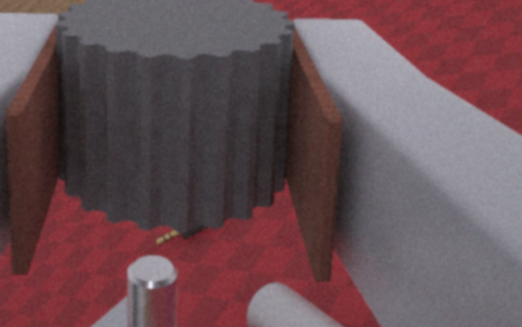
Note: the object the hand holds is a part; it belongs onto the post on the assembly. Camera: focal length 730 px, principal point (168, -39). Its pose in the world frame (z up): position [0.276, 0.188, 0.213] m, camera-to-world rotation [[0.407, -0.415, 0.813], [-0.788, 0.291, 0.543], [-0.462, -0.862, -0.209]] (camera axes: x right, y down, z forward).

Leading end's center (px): (172, 167)
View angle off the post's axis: 55.0 degrees
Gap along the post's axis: 15.7 mm
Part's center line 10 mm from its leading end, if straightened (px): (173, 91)
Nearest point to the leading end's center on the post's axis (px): (154, 157)
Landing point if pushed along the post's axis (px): (170, 280)
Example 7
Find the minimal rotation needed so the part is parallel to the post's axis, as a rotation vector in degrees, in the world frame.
[0, 0, 0]
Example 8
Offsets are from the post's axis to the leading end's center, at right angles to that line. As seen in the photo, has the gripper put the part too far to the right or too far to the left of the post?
It has put it too far to the right.
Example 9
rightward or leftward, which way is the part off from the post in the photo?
rightward
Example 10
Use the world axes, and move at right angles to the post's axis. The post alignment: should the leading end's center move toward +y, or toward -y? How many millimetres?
3.0 mm +y
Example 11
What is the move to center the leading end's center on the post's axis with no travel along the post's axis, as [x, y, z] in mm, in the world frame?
[1.3, 3.0, 1.1]
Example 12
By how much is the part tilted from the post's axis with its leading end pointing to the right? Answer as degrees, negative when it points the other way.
0.0
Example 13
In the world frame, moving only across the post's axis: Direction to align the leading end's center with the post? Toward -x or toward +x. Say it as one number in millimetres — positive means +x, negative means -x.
+1.3
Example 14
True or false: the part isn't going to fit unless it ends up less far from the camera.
False
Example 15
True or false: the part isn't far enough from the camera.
True
